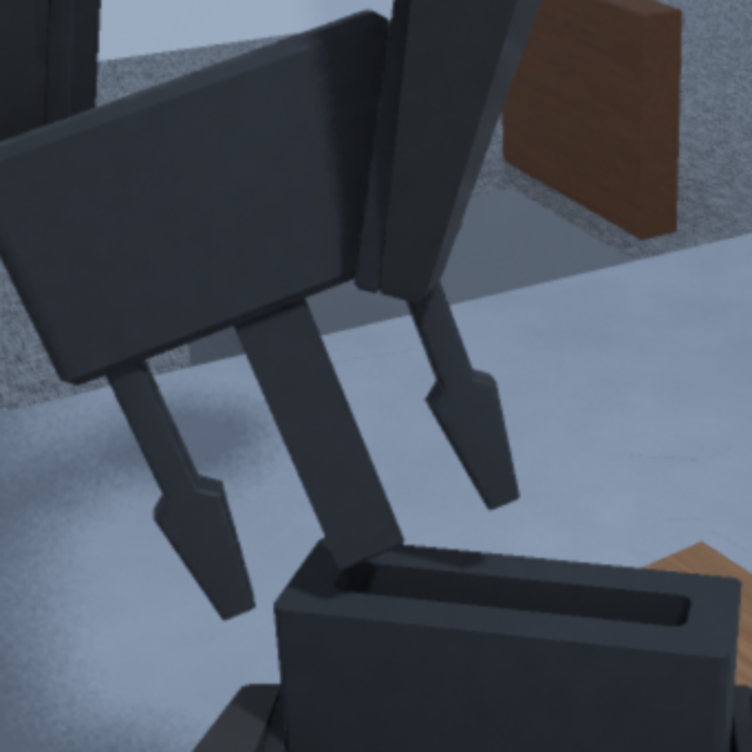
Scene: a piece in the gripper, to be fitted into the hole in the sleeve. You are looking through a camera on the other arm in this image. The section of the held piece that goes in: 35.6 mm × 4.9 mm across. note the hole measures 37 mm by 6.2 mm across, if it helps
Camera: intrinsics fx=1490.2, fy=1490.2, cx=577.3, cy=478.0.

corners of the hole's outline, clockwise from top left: (348,560), (693,596), (685,628), (329,590)
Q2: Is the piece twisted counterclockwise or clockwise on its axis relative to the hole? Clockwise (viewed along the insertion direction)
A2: counterclockwise
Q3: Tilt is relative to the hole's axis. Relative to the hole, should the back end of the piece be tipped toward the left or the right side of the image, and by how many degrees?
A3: Toward the right side, 18.0 degrees
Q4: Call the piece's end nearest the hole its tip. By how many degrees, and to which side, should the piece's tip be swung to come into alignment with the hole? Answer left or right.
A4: 18.0 degrees, left
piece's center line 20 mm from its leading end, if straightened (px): (359,367)
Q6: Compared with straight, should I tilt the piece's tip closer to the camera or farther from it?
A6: Farther from the camera.
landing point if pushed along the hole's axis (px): (373,593)
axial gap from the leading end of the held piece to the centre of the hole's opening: 5.0 mm
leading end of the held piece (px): (370,550)
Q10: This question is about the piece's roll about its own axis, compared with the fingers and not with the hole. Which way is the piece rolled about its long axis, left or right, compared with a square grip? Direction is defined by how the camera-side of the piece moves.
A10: right
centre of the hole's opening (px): (511,593)
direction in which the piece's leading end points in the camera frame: [0.31, 0.87, 0.39]
